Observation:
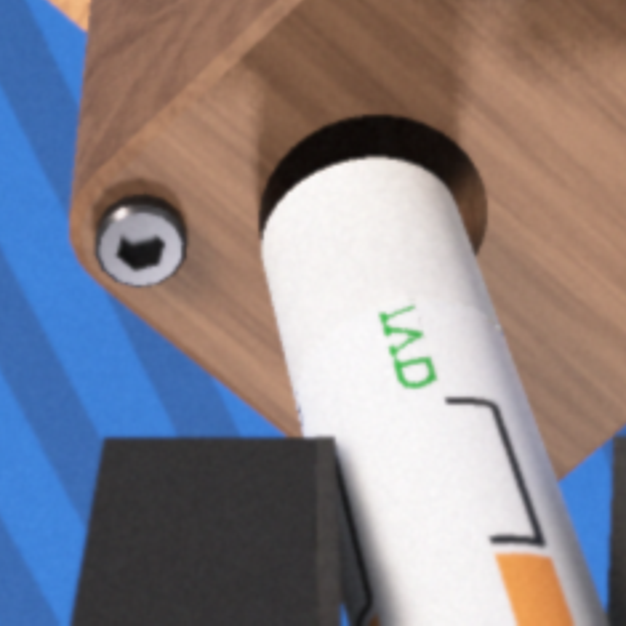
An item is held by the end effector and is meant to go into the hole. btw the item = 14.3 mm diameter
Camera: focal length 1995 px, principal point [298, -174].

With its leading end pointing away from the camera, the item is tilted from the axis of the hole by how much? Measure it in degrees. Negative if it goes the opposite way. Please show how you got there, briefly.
Leading end at [360, 234]
30 mm back along its center line: [461, 576]
If it were straight, that would be at [406, 503]
The difference has a component of 90.5 px further from the camera
At about 14.31 px/mm, that's 90.5 / 14.31 = 6.3 mm
Its back end leans asin(6.3 / 30) = 12° that way, so its leading end points nearer to the camera
=> -12
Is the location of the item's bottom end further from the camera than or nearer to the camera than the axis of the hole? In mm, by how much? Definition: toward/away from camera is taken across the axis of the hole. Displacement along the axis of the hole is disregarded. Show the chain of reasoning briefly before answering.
Leading end at [360, 234], hole at [373, 218]
Gap along the axis ≈ 2.5 mm
Pushed straight in, it lands at [356, 216]
Its miss has a component of 4.3 px nearer to the camera
Scale that way ≈ 12.14 px/mm
Offset = 4.3 / 12.14 = 0.4 mm
=> nearer, 0.4 mm
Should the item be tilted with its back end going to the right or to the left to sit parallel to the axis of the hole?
left
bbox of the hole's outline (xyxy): [259, 114, 487, 317]
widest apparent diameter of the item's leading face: 200 px
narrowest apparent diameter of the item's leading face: 148 px
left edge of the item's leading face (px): [262, 257]
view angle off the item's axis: 43 deg
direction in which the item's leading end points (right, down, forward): [-0.17, -0.49, 0.85]
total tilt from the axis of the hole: 13 deg
